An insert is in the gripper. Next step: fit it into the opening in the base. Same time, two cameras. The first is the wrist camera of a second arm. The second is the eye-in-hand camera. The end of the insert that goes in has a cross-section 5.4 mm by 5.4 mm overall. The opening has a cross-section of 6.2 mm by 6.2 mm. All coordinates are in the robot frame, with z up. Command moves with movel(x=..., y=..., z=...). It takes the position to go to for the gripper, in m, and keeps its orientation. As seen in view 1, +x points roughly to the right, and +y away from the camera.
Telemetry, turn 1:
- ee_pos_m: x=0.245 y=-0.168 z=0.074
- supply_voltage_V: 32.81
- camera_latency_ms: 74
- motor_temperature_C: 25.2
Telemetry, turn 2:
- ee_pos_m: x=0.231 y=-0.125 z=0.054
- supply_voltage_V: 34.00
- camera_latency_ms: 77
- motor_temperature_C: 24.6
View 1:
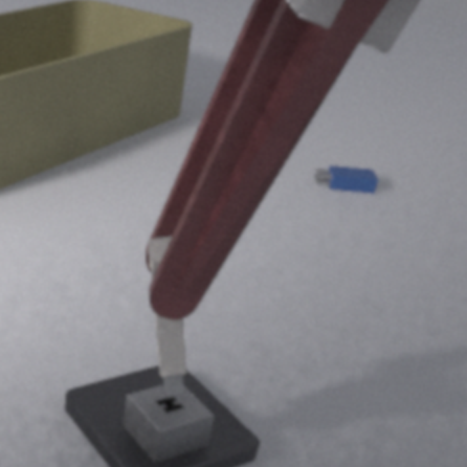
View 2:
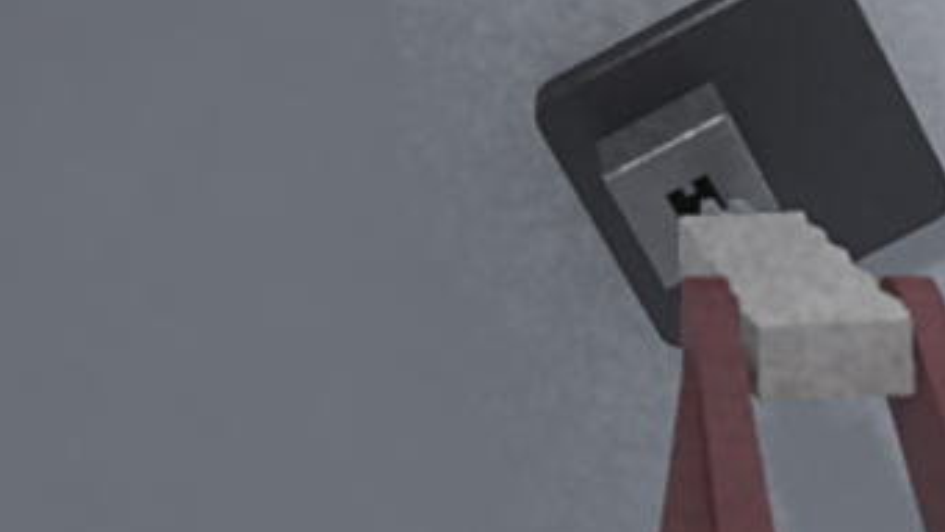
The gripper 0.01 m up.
movel(x=0.231, y=-0.125, z=0.064)
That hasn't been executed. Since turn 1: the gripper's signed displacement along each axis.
x=-0.014 y=0.043 z=-0.020
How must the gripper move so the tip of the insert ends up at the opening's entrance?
movel(x=0.230, y=-0.128, z=0.051)
